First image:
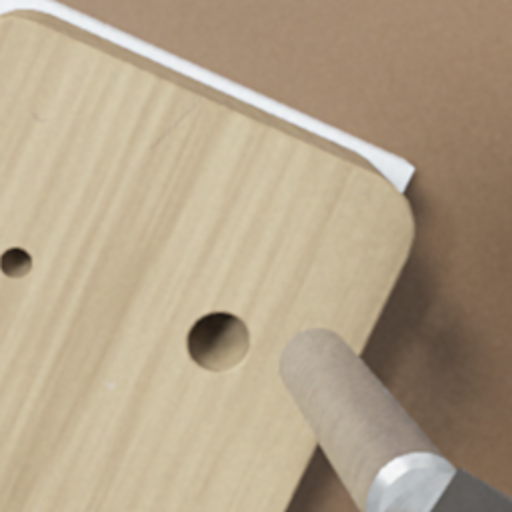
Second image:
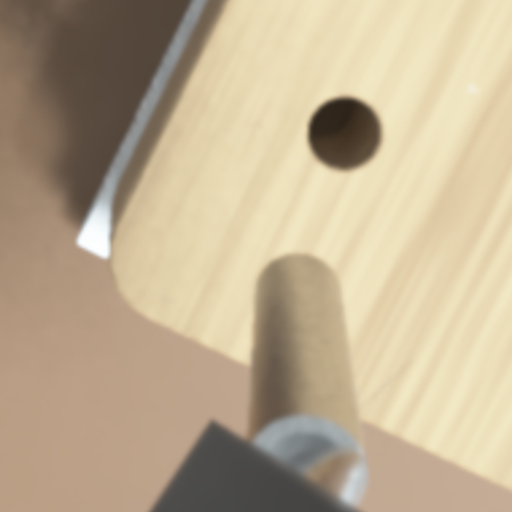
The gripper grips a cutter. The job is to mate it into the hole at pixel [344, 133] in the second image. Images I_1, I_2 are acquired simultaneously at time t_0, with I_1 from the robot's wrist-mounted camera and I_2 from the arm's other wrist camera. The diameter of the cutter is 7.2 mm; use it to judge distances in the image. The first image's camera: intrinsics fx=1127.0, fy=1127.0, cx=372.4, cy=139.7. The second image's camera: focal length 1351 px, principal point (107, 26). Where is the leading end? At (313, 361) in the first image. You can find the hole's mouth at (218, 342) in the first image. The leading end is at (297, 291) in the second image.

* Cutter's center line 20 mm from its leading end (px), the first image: (369, 438)
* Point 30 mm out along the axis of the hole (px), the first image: (233, 448)
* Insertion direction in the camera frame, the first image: [-0.18, -0.17, 0.97]
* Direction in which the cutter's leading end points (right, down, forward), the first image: [-0.28, -0.12, 0.95]
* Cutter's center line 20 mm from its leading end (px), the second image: (302, 390)
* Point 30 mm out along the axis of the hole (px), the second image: (399, 201)
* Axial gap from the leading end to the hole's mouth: 29.1 mm
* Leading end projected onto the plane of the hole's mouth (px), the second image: (266, 207)
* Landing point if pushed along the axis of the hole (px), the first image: (283, 277)

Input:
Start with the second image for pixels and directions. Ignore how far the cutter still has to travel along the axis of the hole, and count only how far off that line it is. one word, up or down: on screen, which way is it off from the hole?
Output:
down

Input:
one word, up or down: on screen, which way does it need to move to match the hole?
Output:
up

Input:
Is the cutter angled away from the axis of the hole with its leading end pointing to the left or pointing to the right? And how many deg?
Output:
6 deg right

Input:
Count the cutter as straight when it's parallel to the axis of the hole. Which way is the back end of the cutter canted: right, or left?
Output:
It's canted left.

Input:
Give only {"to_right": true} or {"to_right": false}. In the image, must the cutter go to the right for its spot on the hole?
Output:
{"to_right": true}

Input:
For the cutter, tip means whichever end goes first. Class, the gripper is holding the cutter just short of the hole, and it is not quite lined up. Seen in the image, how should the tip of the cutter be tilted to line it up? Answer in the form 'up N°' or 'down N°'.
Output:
down 2°

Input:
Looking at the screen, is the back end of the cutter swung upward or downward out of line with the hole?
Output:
downward

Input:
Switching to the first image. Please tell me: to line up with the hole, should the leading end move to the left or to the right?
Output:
Left
